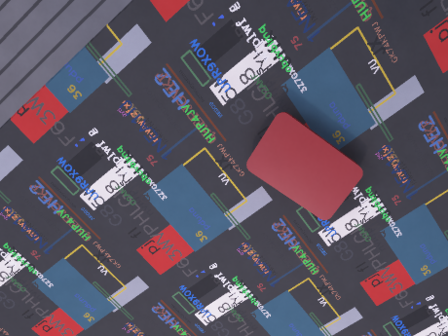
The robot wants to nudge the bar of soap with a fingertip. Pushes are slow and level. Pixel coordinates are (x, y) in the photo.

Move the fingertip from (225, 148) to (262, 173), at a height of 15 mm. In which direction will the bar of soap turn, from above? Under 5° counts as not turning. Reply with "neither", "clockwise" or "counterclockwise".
counterclockwise
